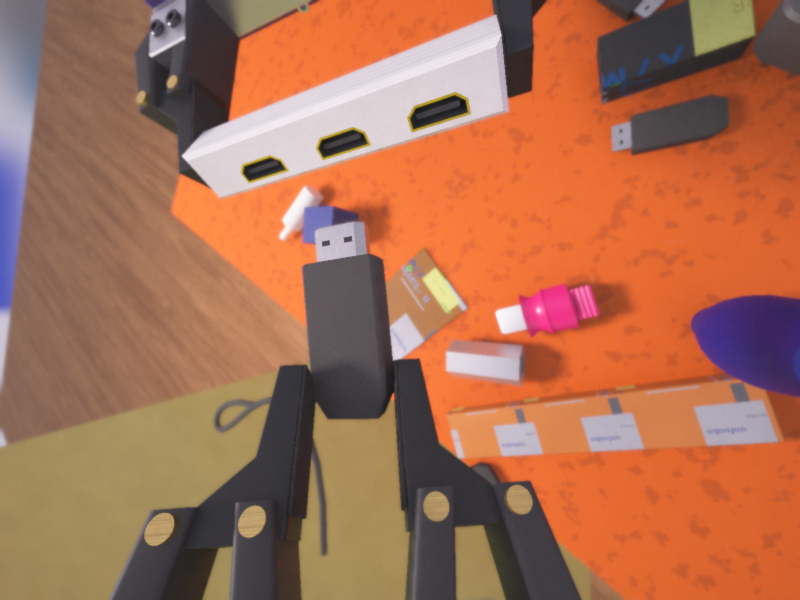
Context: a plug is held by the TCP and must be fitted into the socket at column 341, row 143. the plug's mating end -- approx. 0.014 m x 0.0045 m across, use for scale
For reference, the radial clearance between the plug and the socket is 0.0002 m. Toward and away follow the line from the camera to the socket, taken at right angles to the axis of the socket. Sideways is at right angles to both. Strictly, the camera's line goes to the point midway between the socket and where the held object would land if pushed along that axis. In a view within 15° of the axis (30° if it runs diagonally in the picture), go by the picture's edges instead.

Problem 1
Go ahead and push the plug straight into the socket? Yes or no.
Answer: No. Swing the plug's back end 22.7 deg left and 27.3 deg towards the camera, pivoting on its tip. Turn it 3.1 deg counterclockwise, as seen from its back end. Shift the plug 7 mm left and 7 mm towards the camera. Then push it straight in.
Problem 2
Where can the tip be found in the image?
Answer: (339, 226)
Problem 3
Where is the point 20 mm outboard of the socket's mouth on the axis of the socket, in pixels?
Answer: (324, 186)
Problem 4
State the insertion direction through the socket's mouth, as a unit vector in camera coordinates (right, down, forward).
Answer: [0.10, -0.80, 0.59]
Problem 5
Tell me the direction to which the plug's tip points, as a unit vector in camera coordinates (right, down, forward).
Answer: [-0.10, -0.99, 0.06]
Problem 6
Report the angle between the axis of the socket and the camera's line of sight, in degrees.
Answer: 31.6 deg
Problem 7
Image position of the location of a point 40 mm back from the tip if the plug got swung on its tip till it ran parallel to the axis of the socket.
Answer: (295, 370)
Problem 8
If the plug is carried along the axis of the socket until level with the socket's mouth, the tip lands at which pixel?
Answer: (355, 174)
